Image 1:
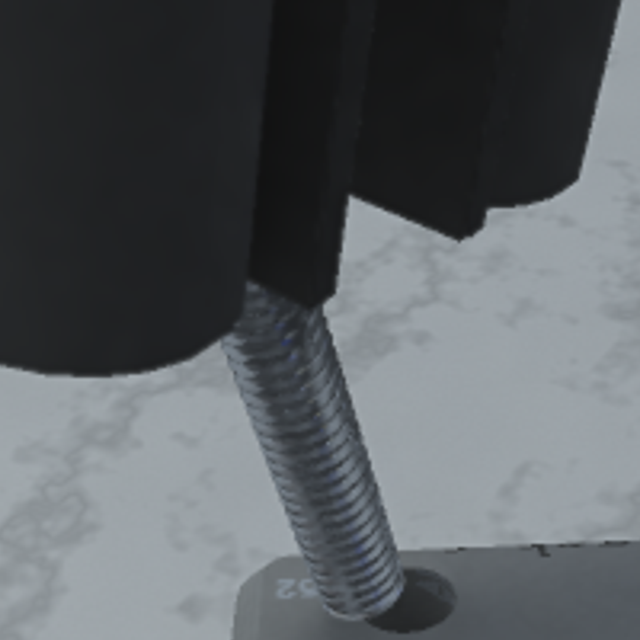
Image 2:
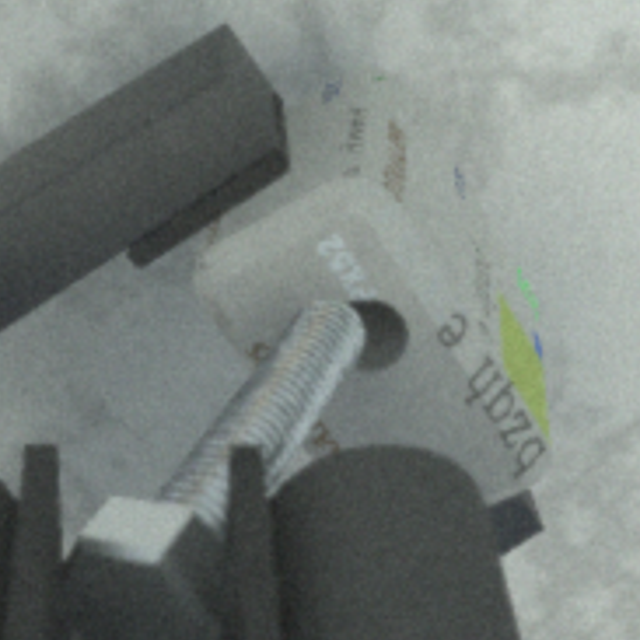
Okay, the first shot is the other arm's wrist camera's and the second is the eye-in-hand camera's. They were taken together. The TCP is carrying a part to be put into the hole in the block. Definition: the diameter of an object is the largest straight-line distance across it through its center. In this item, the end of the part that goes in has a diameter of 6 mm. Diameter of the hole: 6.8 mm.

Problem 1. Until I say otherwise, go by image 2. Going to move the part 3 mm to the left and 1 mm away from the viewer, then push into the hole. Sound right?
Not yet. That move goes the wrong way. Swing the part's back end 13 degrees to the right, pivoting on its leading end. Shift the part 3 mm to the right and 1 mm away from the viewer. Then push it straight in.
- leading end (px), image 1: (362, 588)
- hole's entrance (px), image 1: (406, 599)
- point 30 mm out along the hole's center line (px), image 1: (382, 167)
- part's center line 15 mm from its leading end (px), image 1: (306, 425)
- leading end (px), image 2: (331, 331)
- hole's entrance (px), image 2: (367, 335)
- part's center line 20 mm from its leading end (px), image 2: (240, 457)
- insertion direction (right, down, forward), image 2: [0.19, -0.43, 0.88]
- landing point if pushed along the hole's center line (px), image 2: (333, 317)
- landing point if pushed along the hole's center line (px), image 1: (364, 615)
